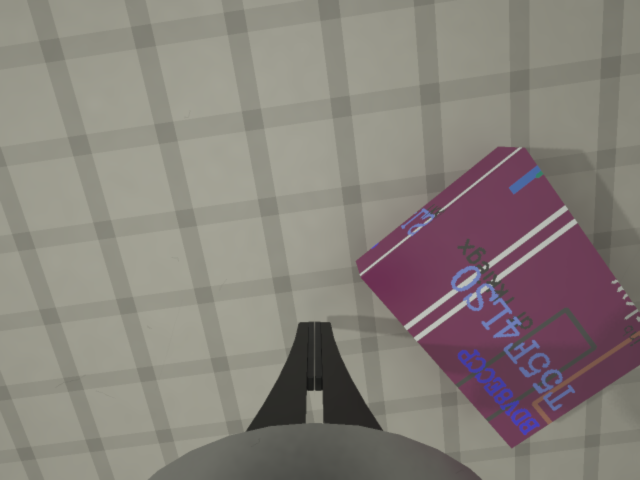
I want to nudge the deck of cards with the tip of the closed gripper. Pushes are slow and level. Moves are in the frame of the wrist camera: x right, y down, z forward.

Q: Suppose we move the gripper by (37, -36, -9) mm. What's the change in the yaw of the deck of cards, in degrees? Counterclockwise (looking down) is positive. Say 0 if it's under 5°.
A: -24

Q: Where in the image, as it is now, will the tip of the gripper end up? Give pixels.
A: (416, 233)

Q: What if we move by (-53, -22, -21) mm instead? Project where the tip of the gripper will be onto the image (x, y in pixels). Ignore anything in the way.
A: (155, 276)

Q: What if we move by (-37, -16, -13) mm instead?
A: (209, 290)

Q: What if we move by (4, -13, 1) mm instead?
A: (323, 292)
